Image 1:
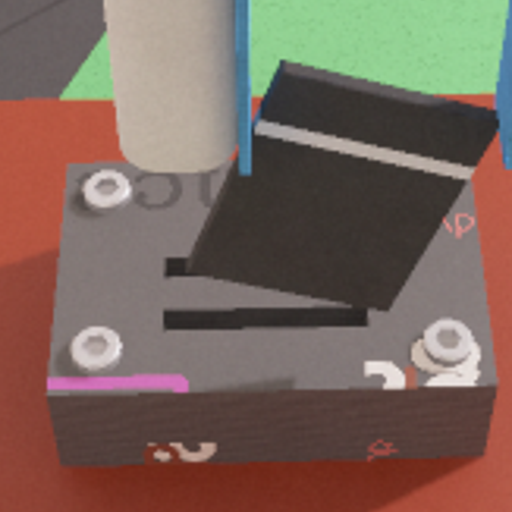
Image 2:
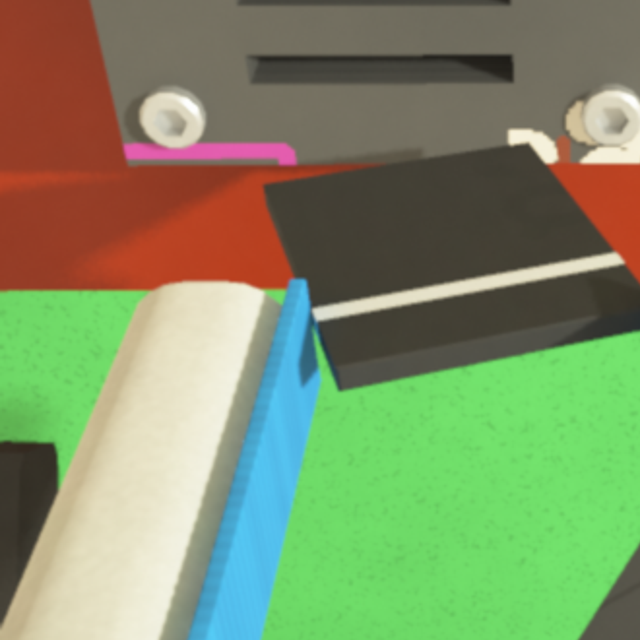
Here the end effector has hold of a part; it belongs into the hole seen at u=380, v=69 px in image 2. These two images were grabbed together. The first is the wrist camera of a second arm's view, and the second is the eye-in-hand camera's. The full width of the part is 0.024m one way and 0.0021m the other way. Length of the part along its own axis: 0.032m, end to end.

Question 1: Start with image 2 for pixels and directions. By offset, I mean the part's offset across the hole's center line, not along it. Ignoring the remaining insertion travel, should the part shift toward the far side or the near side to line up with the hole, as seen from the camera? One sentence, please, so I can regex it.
It should shift toward the near side.

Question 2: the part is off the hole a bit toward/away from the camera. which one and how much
away, 3.1 mm

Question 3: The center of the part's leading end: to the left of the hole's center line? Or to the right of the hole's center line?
Right

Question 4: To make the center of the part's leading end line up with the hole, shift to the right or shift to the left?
Left

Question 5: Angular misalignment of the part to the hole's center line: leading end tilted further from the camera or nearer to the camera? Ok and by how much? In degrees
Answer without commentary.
Further, 10°

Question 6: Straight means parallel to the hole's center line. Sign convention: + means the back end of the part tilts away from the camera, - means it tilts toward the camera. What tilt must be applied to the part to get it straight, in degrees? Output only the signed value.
+10
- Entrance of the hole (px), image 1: (265, 318)
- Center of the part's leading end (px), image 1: (288, 287)
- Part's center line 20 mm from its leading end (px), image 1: (351, 170)
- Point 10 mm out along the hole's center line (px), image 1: (265, 269)
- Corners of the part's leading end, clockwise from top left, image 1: (187, 260), (385, 299), (387, 313), (186, 274)
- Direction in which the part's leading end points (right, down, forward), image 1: [-0.35, 0.70, 0.62]
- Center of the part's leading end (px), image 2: (399, 172)
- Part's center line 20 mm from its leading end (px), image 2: (458, 273)
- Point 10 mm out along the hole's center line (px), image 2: (368, 120)
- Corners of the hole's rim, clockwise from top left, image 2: (244, 55), (513, 54), (514, 83), (249, 84)
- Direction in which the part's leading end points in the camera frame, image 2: [-0.35, -0.52, 0.78]
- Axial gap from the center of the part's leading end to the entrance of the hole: 12.1 mm
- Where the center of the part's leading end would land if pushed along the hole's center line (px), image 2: (412, 108)
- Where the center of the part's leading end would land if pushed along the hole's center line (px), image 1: (288, 345)

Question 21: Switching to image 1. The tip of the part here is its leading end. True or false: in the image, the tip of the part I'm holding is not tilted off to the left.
False

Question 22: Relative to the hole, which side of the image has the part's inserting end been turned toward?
Left
